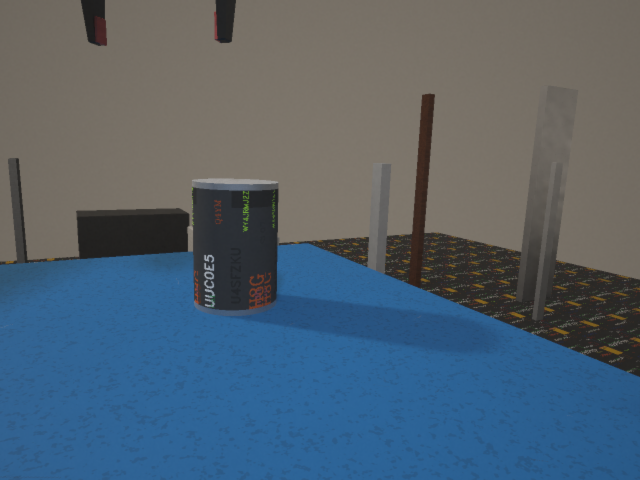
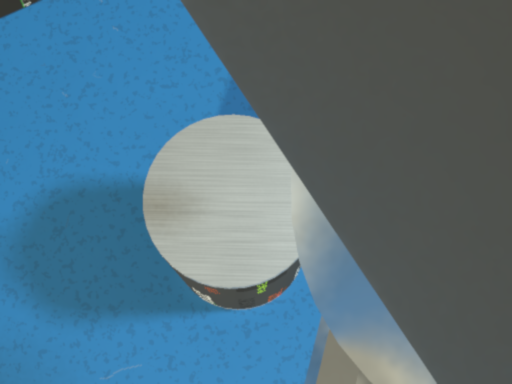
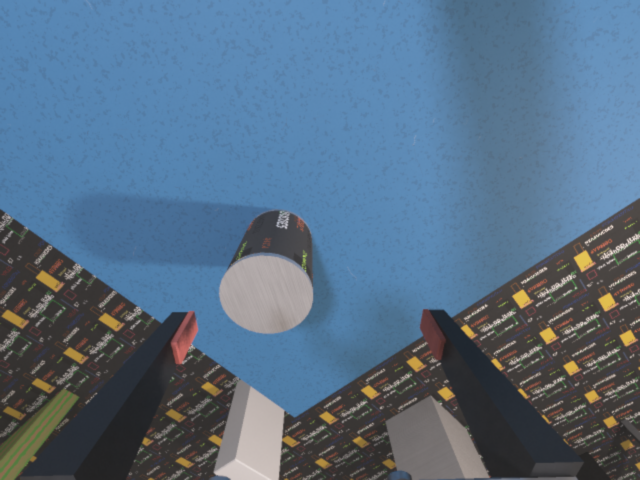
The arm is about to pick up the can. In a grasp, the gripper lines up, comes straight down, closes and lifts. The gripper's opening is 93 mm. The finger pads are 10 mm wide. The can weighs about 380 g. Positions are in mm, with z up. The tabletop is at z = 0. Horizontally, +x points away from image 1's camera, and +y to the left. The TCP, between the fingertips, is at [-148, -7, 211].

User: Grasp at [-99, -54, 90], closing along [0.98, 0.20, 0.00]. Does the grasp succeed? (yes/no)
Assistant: yes
